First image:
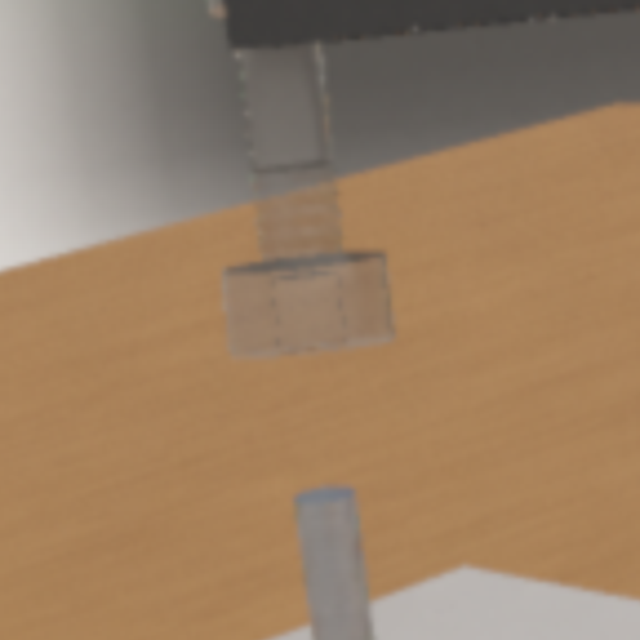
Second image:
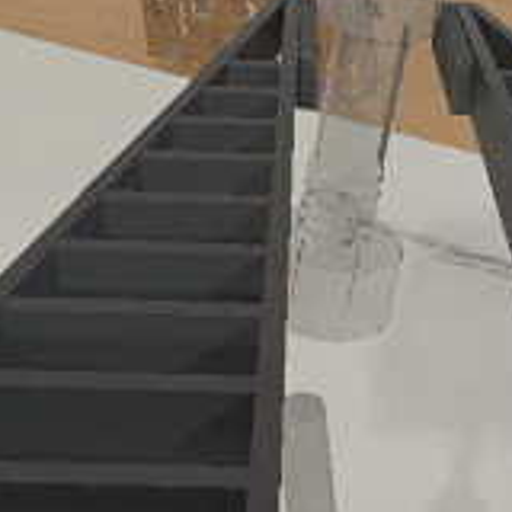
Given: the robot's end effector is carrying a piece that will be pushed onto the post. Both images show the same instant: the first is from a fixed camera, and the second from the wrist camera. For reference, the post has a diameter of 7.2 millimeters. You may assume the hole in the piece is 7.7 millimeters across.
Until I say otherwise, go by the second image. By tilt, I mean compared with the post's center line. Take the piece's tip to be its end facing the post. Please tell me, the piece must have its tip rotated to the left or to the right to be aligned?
To the right.

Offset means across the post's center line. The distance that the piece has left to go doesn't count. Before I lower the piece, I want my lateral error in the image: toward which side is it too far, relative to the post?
The right.
